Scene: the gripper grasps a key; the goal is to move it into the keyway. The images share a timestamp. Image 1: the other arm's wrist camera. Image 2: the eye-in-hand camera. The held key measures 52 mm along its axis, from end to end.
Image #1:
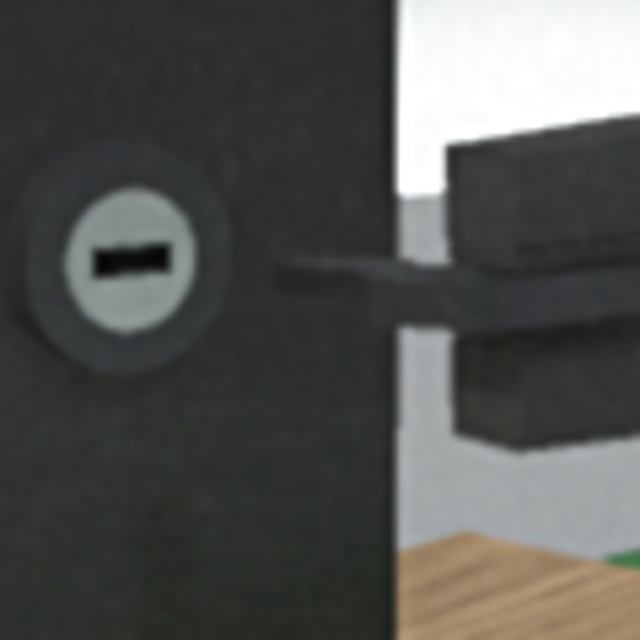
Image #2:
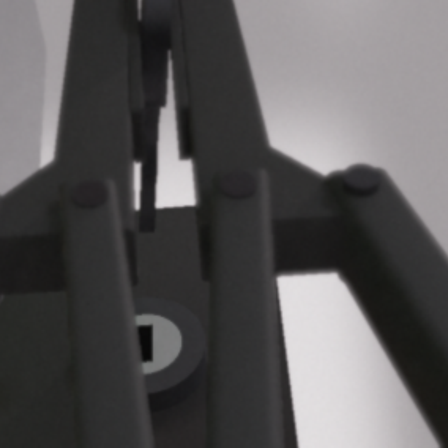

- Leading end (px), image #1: [301, 272]
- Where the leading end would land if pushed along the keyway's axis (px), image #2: [162, 347]

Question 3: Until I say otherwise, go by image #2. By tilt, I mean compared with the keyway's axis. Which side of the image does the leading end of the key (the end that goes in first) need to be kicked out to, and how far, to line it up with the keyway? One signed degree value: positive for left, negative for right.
-7.7°

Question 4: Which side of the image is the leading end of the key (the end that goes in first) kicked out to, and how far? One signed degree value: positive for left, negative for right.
7.7°
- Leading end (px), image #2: [146, 228]
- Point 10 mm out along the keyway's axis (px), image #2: [139, 309]
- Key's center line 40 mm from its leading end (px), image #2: [154, 33]
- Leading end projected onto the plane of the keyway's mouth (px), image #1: [142, 225]
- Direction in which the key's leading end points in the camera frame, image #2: [-0.04, 0.85, 0.52]

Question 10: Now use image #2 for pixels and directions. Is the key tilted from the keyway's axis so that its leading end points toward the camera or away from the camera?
Toward

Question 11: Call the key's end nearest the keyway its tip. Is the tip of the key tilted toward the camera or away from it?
toward
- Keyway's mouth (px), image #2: [144, 343]

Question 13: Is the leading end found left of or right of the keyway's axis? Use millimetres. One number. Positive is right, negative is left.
3.5

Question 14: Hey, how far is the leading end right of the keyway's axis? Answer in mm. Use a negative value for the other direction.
3.5

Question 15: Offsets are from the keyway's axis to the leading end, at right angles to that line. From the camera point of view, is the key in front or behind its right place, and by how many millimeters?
In front, 1.7 mm

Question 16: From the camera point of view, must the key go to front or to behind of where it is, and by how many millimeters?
To behind, 1.7 mm
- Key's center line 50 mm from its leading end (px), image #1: [577, 294]
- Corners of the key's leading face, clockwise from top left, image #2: [138, 223], [154, 223], [154, 232], [139, 232]
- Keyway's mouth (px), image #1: [131, 260]

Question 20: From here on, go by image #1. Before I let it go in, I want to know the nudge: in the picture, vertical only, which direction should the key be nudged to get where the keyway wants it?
Down

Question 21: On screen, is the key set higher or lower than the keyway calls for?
higher
